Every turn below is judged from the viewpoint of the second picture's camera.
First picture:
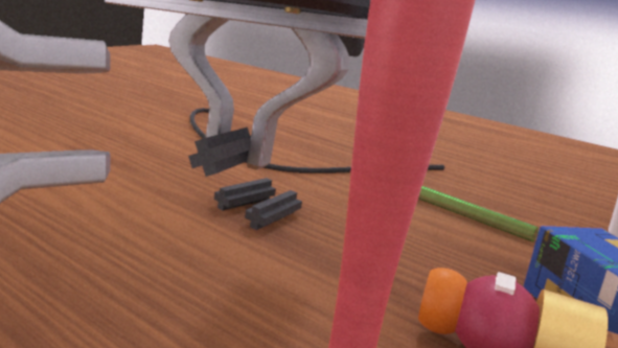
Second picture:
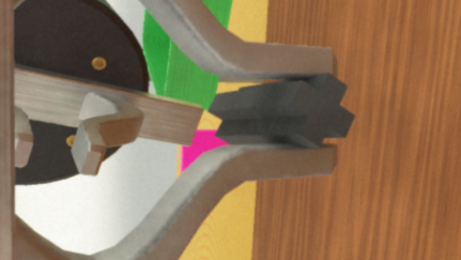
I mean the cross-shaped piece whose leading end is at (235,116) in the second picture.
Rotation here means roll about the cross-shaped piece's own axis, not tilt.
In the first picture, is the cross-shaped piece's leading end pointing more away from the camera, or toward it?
Toward
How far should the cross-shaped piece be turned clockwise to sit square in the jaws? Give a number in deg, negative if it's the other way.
-29
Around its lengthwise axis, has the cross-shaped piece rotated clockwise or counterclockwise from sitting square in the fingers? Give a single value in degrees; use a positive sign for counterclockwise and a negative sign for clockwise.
-29
